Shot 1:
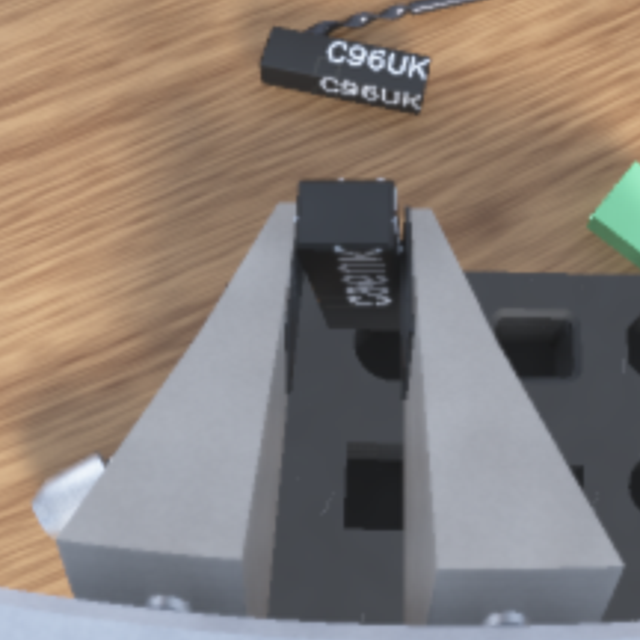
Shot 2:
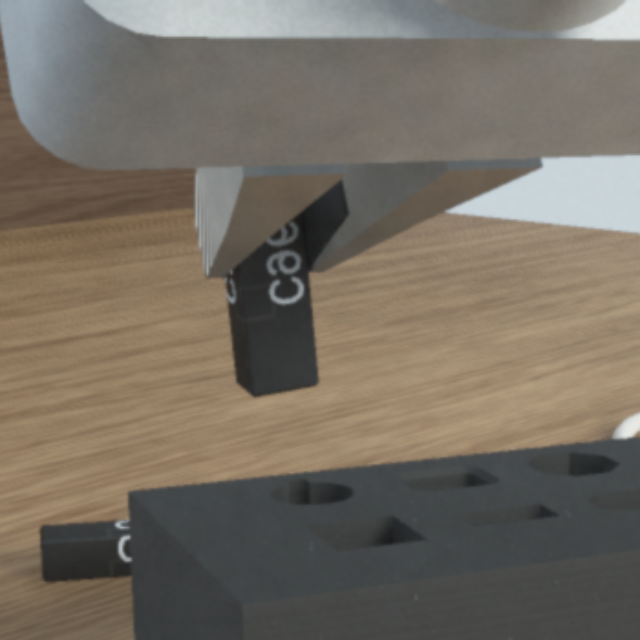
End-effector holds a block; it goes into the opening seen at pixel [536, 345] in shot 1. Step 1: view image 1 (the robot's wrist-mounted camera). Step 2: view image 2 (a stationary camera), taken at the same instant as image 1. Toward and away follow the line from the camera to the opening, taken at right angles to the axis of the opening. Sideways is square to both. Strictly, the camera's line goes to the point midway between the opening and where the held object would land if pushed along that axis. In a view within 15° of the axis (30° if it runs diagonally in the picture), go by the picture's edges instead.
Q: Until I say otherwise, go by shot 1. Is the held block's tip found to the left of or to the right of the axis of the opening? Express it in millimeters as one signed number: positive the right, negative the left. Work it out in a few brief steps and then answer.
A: Tip at (366, 302), opening at (536, 345)
Gap along the axis ≈ 26.7 mm
Pushed straight in, it lands at (363, 339)
Its miss has a component of 164.1 px to the left
Scale that way ≈ 4.09 px/mm
Offset = 164.1 / 4.09 = 40.1 mm
Answer: -40.1
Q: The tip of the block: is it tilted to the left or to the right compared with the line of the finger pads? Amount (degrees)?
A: Right, 6°
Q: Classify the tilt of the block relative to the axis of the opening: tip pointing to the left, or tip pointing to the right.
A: Right
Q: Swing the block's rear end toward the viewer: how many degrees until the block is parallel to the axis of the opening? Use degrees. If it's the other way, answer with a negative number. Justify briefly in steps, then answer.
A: Tip at (366, 302)
50 mm back along its center line: (347, 221)
If it were straight, that would be at (376, 204)
The difference has a component of 25.6 px toward the viewer
At about 5.42 px/mm, that's 25.6 / 5.42 = 4.7 mm
Its rear end leans asin(4.7 / 50) = 5° that way, so its tip points away from the viewer
Answer: -5
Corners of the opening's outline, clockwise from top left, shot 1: (495, 314), (573, 315), (576, 376), (496, 375)
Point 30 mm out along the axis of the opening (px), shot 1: (562, 305)
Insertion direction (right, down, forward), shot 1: [-0.01, 0.52, 0.86]
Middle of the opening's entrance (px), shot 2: (447, 478)
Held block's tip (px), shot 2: (277, 385)
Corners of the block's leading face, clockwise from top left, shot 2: (240, 385), (300, 374), (315, 386), (254, 397)
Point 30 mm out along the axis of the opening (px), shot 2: (447, 358)
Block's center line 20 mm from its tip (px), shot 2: (269, 302)
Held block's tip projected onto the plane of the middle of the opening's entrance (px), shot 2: (280, 496)
